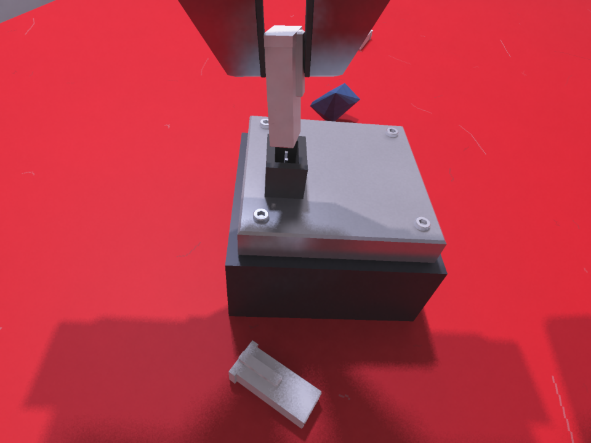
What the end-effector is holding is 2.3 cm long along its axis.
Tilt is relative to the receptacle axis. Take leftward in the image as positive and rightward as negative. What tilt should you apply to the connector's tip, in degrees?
7°
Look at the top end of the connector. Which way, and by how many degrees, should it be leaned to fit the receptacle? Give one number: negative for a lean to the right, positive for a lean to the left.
-7°
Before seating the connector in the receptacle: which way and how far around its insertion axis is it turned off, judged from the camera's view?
clockwise 13°
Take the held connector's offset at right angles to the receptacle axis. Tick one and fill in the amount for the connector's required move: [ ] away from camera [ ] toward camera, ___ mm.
Away from camera, 5.4 mm
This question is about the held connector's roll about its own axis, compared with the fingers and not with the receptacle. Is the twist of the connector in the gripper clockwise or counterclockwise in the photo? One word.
clockwise
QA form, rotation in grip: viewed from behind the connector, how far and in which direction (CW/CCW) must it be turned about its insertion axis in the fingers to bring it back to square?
12° CCW
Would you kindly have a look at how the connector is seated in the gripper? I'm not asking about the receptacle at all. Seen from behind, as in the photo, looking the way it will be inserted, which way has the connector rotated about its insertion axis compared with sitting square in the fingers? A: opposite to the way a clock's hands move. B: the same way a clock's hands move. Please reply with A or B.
B
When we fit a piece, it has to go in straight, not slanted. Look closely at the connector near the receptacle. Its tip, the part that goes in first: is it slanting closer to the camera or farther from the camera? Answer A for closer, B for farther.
A
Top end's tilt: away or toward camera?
away
